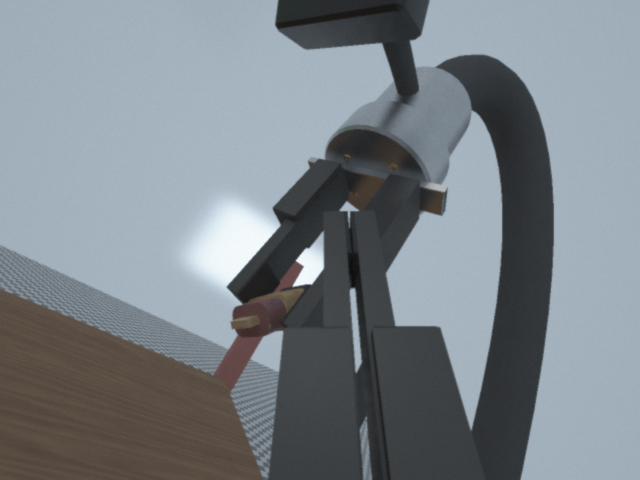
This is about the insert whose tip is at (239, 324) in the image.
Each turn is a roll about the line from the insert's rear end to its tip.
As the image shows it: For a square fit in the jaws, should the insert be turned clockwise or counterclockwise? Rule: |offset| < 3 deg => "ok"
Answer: clockwise

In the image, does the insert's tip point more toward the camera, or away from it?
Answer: toward

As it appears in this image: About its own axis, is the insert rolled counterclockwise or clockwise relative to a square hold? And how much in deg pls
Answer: 32 deg counterclockwise
